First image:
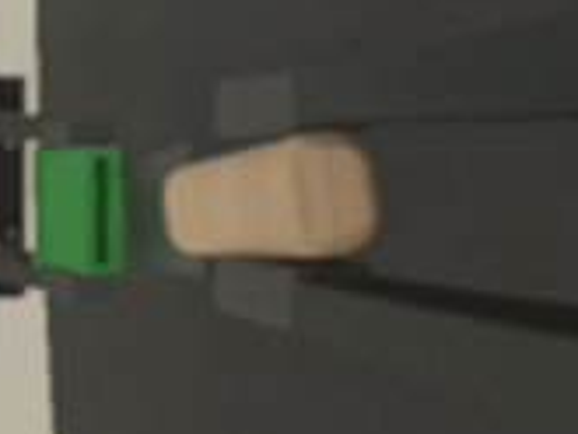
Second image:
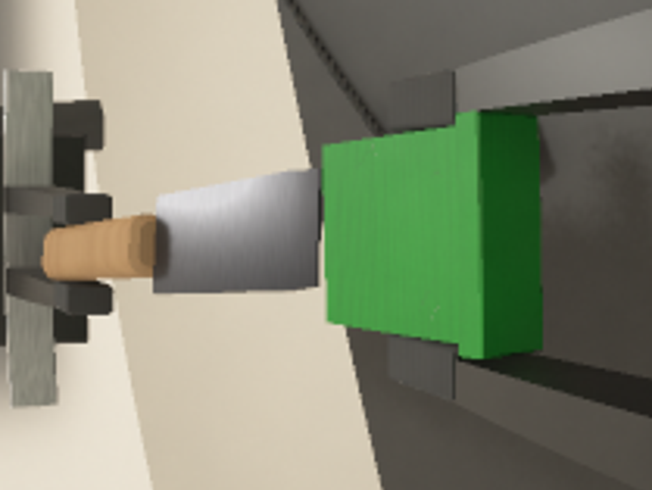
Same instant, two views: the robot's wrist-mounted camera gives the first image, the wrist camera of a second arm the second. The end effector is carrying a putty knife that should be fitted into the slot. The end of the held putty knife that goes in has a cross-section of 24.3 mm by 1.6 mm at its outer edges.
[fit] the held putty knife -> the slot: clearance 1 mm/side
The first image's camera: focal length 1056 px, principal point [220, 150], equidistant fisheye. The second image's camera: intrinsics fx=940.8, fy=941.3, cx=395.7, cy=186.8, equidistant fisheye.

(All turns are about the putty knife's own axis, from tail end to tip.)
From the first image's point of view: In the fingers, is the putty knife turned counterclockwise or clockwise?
Counterclockwise

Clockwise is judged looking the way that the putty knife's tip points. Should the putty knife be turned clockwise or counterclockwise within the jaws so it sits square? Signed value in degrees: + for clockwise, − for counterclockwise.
6.8

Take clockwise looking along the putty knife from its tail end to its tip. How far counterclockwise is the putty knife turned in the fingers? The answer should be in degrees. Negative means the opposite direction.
6.8

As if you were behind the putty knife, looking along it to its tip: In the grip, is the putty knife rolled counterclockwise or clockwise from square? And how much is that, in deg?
Counterclockwise, 6.8°
